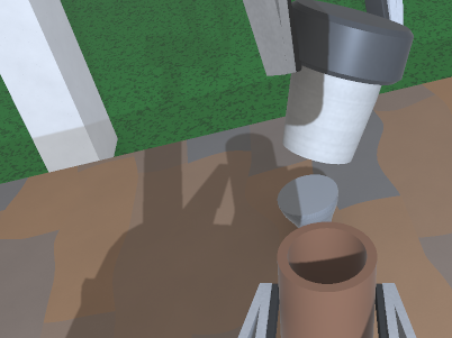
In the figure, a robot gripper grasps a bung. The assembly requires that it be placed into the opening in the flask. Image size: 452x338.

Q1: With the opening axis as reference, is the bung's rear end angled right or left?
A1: right
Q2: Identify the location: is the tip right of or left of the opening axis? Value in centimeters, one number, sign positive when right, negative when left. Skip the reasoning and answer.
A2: -0.20
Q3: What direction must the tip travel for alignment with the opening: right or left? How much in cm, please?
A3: right, 0.20 cm
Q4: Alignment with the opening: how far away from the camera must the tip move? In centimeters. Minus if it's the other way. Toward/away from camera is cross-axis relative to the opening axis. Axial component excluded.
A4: 0.45
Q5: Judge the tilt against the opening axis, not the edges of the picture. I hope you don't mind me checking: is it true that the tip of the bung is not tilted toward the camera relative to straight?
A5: No
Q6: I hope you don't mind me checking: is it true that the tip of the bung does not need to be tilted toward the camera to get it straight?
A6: Yes
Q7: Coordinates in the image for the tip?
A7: [317, 149]
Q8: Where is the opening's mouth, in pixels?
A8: [327, 254]
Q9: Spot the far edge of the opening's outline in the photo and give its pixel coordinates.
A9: [326, 228]
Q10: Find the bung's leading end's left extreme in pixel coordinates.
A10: [282, 141]
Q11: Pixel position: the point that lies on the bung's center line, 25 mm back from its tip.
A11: [350, 26]
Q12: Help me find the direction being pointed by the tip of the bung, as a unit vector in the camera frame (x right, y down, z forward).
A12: [-0.25, 0.95, 0.21]
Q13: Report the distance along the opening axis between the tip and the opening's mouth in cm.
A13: 3.14 cm
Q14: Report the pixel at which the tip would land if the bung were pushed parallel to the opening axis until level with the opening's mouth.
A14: [318, 269]
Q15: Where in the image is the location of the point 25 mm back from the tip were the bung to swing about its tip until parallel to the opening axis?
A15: [316, 32]
